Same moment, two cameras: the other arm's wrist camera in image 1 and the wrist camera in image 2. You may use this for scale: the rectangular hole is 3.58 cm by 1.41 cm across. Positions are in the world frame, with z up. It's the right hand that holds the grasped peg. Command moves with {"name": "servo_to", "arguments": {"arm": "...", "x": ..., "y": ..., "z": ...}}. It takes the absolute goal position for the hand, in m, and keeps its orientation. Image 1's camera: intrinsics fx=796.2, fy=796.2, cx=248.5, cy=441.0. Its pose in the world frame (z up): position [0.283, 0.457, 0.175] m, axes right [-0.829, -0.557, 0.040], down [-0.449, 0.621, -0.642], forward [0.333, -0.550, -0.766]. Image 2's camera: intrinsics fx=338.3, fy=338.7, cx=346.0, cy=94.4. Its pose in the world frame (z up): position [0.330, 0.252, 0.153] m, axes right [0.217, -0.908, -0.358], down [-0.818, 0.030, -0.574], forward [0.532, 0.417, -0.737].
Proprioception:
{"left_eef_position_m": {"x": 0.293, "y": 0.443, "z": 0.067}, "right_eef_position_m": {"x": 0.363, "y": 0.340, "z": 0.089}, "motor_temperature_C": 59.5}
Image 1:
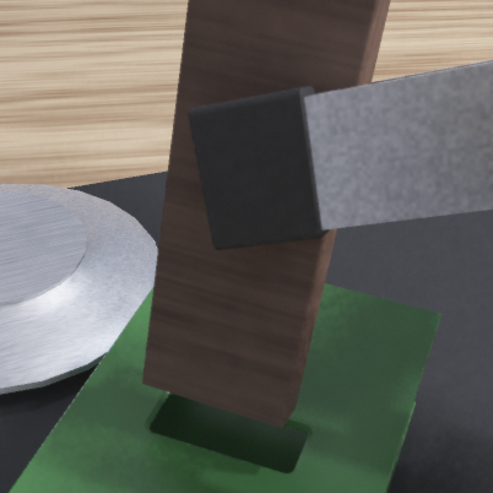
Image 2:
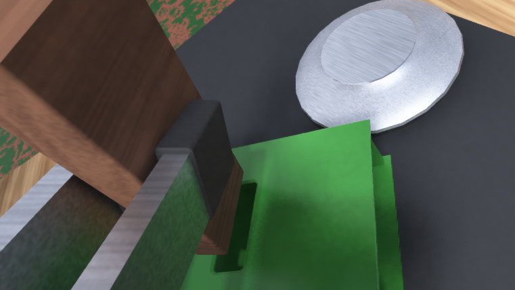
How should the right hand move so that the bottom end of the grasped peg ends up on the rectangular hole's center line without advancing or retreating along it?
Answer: {"name": "servo_to", "arguments": {"arm": "right", "x": 0.360, "y": 0.340, "z": 0.089}}
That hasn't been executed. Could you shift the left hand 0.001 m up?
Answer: {"name": "servo_to", "arguments": {"arm": "left", "x": 0.293, "y": 0.443, "z": 0.068}}
